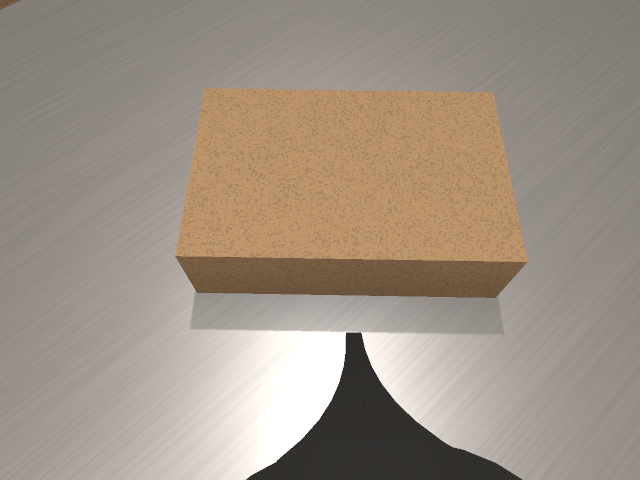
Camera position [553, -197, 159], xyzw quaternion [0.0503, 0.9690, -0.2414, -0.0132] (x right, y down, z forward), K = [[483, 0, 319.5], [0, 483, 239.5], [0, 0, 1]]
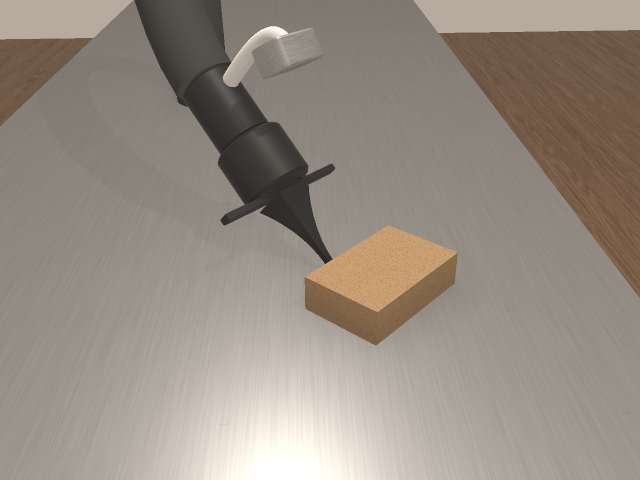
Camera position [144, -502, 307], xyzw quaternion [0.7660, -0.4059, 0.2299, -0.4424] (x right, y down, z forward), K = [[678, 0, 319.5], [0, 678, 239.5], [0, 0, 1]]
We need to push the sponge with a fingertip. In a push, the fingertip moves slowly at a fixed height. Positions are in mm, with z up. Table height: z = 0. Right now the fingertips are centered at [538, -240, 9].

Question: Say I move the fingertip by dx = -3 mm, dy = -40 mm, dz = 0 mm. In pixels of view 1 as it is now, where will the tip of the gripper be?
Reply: [345, 228]

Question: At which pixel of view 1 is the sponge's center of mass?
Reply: [347, 190]

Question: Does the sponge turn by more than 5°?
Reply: No.

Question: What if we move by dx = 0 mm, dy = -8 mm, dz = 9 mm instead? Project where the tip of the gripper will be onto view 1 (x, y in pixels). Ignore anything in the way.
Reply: [351, 303]
